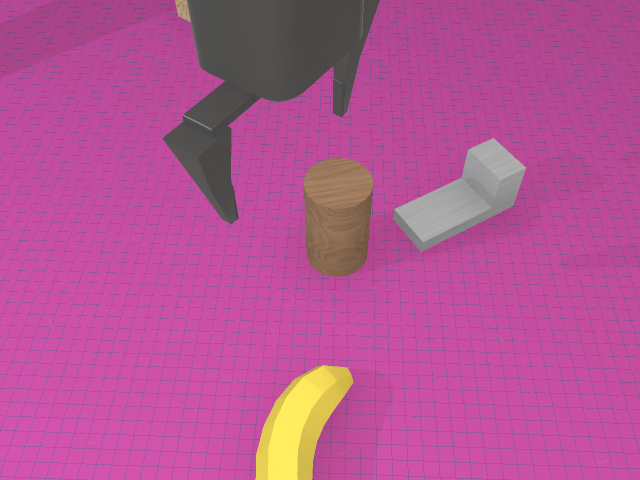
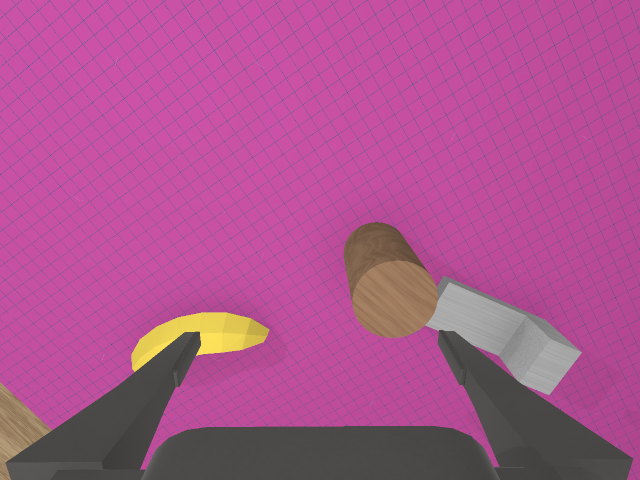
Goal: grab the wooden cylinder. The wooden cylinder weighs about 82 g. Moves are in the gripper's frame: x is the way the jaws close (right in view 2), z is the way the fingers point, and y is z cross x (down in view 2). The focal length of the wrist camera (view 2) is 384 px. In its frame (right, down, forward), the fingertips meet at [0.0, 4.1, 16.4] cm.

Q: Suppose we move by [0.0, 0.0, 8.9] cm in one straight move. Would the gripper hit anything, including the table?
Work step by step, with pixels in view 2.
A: Path of the gripper's tip: [319, 337] to [319, 261]
Height above the table: 12.7 cm to 3.8 cm
After 4.9 cm, a finger hits the wooden cylinder at [411, 292].
Answer: Yes.

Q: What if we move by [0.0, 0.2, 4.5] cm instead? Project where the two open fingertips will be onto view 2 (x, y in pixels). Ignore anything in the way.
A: [225, 294] and [412, 293]

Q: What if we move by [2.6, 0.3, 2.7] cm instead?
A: [270, 313] and [474, 312]
